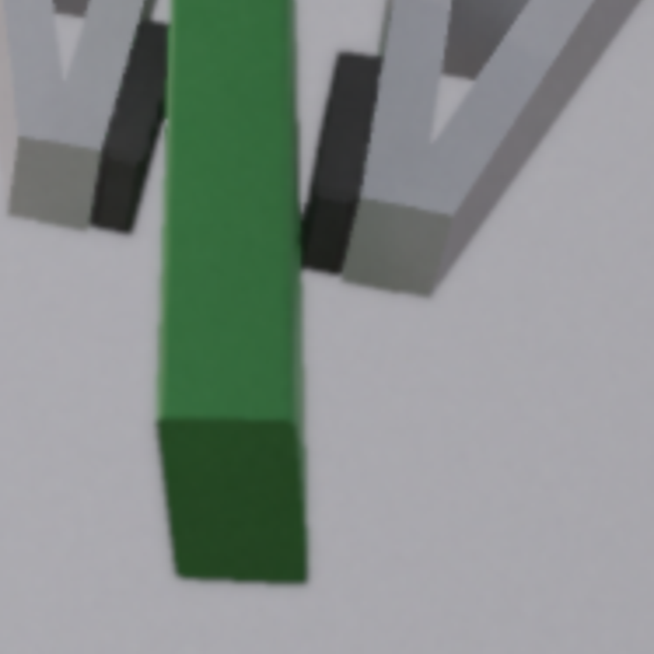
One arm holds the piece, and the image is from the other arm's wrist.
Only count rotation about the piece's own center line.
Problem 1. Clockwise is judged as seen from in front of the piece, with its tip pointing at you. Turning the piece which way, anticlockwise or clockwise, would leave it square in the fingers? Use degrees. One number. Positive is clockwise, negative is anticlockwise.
11
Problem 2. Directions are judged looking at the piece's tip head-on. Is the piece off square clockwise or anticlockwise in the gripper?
Anticlockwise
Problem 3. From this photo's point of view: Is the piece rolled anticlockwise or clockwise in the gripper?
Anticlockwise
